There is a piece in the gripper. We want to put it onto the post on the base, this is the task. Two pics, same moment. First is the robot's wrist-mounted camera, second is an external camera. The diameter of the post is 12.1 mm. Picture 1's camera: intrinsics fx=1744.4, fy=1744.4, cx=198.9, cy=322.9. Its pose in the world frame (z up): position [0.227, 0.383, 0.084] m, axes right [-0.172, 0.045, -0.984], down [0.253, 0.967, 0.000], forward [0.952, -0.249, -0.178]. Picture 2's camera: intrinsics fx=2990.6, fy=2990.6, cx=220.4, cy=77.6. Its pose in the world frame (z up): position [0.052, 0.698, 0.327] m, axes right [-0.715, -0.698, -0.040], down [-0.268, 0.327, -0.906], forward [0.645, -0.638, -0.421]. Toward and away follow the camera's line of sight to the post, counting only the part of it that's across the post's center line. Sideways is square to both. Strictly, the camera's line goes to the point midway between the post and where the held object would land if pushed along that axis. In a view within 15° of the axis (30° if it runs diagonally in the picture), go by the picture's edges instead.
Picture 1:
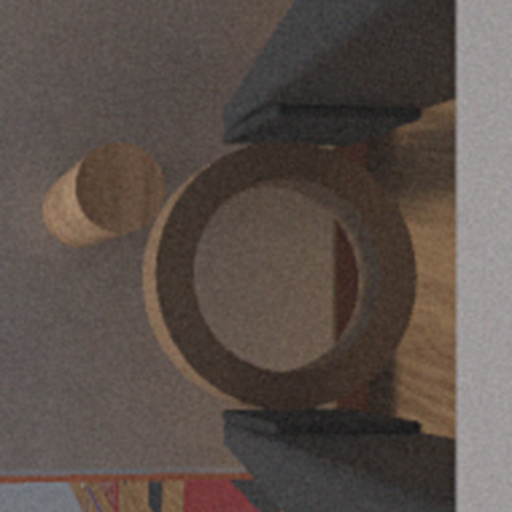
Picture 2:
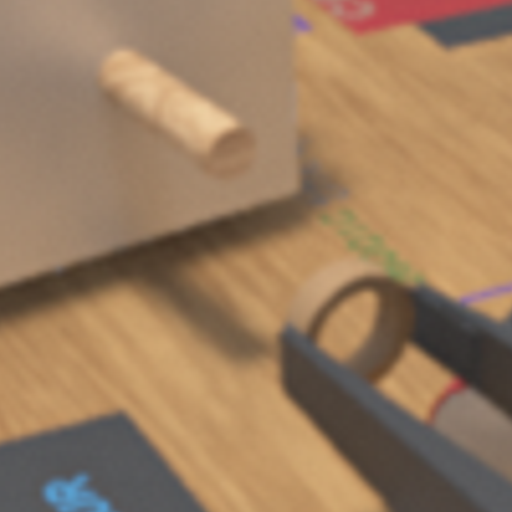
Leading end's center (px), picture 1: (269, 279)
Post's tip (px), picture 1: (120, 187)
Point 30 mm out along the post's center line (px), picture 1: (154, 167)
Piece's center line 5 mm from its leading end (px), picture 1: (282, 276)
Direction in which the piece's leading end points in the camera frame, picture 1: [-0.20, 0.03, 0.98]
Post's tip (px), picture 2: (232, 153)
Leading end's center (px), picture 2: (336, 320)
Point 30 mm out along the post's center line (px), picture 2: (310, 208)
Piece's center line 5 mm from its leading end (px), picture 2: (351, 331)
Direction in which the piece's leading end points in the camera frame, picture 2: [-0.55, -0.36, 0.76]
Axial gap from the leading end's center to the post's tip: 60.1 mm
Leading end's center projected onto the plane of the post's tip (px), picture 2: (176, 201)
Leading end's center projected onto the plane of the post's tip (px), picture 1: (171, 290)
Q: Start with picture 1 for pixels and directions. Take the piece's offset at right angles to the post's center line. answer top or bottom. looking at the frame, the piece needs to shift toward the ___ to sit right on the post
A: top
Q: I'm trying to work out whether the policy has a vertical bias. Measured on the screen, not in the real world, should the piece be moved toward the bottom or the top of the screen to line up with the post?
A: Top
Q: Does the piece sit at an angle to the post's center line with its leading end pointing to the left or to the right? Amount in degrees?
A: 1° left
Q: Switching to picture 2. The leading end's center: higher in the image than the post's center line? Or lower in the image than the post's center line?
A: Lower
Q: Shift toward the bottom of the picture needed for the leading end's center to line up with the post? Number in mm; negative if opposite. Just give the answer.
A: -14.7
